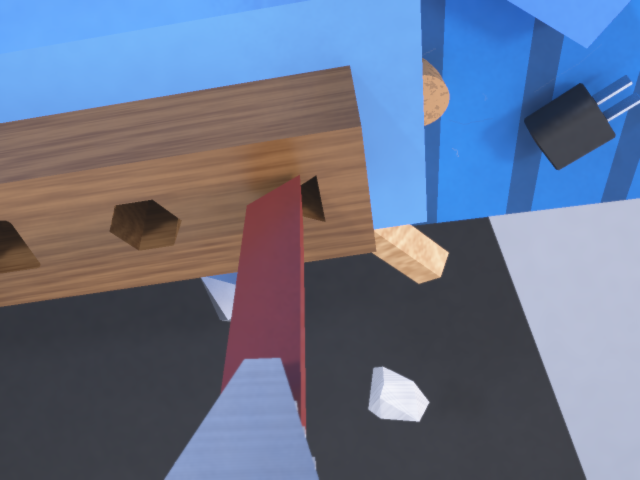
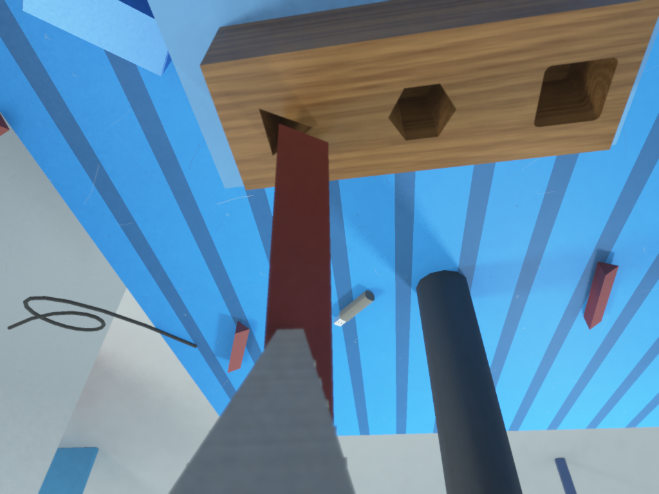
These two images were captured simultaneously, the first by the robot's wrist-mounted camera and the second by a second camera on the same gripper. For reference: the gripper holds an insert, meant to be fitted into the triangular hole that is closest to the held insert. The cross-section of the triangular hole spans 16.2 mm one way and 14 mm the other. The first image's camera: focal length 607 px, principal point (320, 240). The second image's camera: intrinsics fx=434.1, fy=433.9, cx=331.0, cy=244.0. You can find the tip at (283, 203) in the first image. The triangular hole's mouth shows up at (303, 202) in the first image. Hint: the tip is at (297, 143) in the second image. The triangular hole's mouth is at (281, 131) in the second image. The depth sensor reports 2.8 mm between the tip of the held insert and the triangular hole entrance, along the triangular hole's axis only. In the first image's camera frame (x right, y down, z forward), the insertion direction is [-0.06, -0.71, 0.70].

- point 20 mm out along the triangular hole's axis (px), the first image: (306, 260)
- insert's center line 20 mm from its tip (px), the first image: (281, 250)
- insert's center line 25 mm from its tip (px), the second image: (295, 211)
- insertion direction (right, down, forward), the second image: [0.01, -0.72, 0.69]
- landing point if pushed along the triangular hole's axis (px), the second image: (298, 138)
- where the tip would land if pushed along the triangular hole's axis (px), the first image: (283, 196)
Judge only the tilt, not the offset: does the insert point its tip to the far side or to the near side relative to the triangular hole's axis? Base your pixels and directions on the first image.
far side
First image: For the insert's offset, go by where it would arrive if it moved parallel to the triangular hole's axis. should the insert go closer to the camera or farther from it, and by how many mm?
farther from the camera, 2 mm
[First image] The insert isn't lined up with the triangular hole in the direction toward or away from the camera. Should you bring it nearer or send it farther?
Farther
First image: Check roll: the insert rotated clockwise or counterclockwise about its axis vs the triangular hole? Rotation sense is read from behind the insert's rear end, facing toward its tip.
clockwise
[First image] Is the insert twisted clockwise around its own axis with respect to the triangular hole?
yes
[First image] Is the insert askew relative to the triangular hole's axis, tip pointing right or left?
right
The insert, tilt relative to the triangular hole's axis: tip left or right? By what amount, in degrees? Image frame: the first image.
2° right
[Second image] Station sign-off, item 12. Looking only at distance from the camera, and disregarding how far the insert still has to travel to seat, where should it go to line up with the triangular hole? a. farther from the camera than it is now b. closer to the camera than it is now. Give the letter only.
b
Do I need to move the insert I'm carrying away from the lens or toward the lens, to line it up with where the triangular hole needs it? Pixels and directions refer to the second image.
I need to move it toward the lens.
